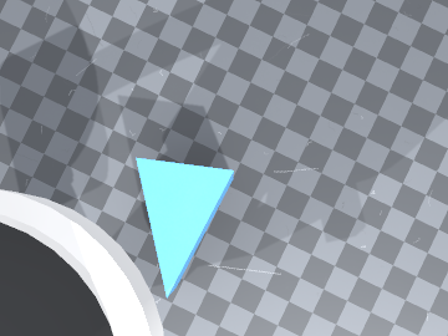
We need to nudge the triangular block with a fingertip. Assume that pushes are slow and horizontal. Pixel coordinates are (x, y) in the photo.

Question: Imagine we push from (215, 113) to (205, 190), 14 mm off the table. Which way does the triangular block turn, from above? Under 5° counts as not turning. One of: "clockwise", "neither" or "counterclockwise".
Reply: clockwise
